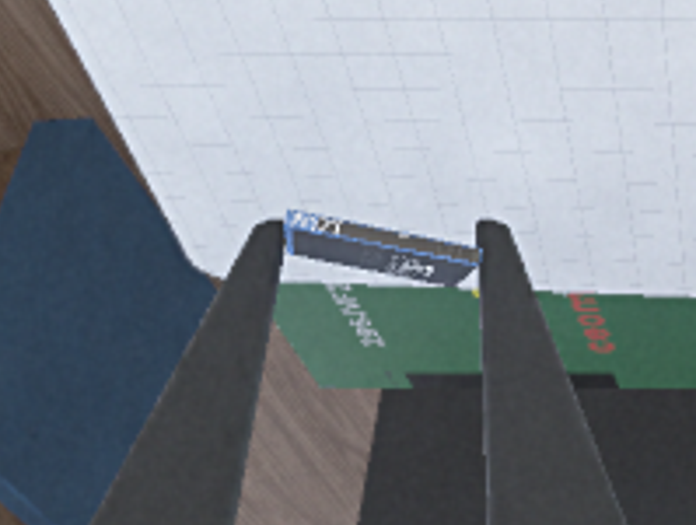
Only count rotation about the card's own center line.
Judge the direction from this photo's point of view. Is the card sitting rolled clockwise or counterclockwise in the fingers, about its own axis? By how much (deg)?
clockwise, 11°
